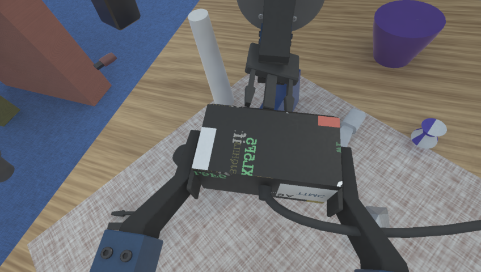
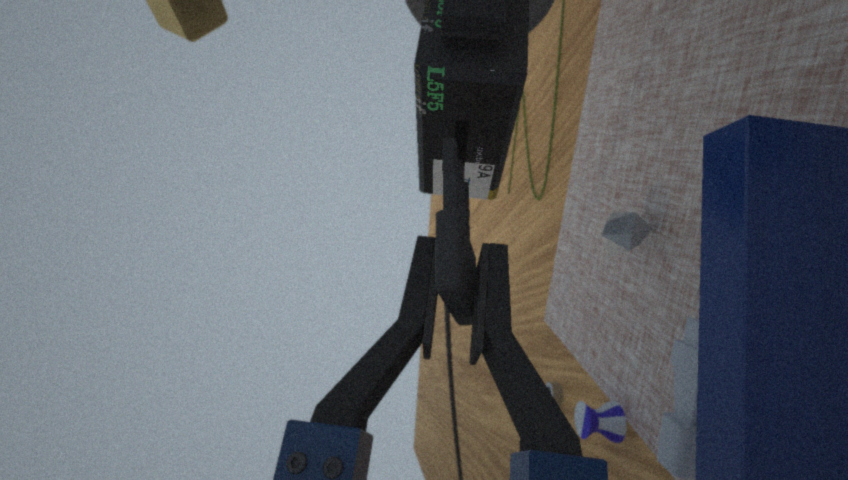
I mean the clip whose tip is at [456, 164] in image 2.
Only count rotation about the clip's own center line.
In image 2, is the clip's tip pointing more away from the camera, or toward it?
away
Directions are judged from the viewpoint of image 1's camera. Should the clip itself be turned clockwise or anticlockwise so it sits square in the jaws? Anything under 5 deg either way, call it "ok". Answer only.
anticlockwise
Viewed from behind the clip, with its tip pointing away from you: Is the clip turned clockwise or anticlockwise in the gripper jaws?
anticlockwise
